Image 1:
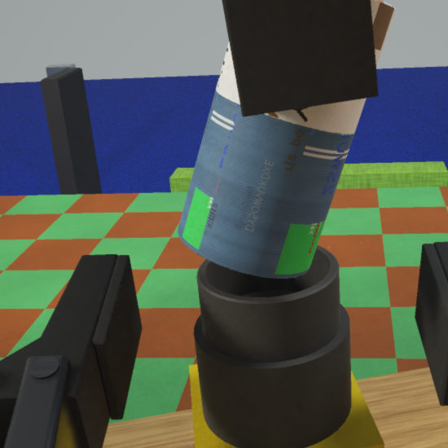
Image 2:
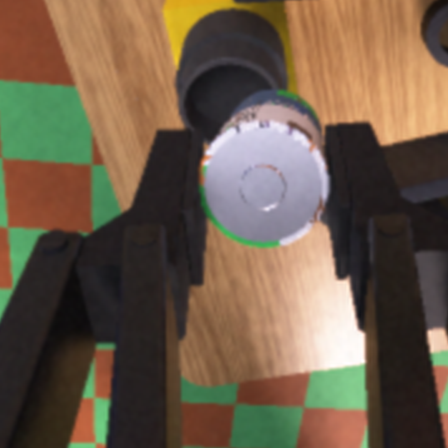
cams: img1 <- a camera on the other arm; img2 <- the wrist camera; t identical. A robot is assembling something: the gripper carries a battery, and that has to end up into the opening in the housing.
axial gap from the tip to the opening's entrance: 10.2 mm
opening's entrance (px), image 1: (267, 266)
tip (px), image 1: (244, 248)
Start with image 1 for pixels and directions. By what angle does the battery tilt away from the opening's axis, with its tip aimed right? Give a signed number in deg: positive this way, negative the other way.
-20.3
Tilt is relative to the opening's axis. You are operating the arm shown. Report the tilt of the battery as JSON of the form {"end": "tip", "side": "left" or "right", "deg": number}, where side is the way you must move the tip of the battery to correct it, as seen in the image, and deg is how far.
{"end": "tip", "side": "right", "deg": 20.3}
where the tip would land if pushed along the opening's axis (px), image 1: (248, 295)
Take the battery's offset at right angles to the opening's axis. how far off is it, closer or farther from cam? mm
closer, 12.0 mm
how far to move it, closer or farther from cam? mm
farther, 12.0 mm
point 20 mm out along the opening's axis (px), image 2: (228, 143)
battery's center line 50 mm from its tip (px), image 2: (262, 185)
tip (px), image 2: (275, 135)
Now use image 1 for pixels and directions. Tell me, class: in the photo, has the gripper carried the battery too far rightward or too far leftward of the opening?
It has carried it too far leftward.
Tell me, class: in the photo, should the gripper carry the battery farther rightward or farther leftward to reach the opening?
It should carry it farther rightward.
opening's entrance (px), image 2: (230, 106)
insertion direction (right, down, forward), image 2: [-0.04, -0.45, 0.89]
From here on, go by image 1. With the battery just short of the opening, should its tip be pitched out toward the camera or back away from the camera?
Back away from the camera
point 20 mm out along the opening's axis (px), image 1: (261, 177)
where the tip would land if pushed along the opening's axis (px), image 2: (273, 117)
